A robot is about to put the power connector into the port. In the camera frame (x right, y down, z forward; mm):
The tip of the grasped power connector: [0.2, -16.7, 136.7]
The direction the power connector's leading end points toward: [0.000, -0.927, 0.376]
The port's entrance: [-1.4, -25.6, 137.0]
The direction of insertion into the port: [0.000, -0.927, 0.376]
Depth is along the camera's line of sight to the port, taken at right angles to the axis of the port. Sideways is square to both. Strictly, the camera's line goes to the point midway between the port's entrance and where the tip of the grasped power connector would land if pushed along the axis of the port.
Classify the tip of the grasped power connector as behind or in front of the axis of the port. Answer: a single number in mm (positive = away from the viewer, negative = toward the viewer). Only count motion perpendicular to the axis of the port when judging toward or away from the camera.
3.0
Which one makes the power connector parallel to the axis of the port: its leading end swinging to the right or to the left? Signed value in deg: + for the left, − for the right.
0.0
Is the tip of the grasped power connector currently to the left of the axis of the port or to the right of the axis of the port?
Right
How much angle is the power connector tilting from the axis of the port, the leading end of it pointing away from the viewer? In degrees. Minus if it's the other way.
0.0
